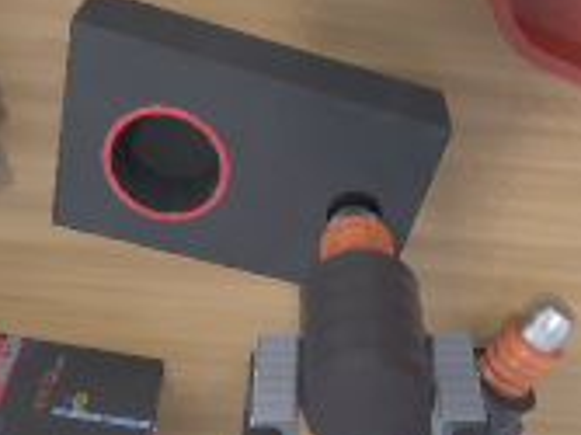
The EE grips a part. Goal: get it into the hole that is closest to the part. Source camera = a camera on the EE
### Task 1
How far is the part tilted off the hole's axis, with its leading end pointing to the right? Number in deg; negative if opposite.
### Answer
-1

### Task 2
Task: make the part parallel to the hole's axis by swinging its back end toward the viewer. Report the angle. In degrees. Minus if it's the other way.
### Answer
3

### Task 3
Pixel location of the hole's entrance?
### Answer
x=354, y=215

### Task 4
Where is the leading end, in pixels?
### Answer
x=353, y=221

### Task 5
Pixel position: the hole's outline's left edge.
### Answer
x=326, y=217

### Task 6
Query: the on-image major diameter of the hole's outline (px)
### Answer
55

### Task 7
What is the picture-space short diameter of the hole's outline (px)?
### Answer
48

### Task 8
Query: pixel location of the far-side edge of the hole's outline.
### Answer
x=355, y=239

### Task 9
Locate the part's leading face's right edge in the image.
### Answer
x=371, y=220

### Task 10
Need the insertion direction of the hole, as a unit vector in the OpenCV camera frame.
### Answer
[0.00, -0.66, 0.75]

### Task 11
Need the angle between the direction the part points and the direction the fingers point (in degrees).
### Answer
2

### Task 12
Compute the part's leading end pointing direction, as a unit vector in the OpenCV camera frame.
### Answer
[-0.02, -0.69, 0.72]

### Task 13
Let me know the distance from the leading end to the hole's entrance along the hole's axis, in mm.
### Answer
2.1

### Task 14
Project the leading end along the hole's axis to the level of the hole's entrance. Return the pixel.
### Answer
x=352, y=216
